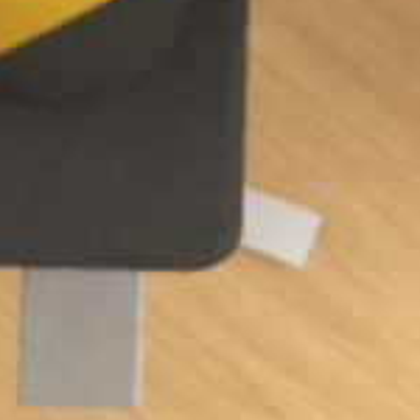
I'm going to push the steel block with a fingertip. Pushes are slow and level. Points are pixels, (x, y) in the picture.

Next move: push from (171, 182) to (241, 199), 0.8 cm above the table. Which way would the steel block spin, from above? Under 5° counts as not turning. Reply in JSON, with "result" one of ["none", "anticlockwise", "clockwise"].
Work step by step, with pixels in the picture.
In the picture, it goes mostly right.
The center of mass is at (266, 224).
The push's line passes above the center of mass.
Pushing right, above the center of mass, turns it clockwise.
Answer: {"result": "clockwise"}
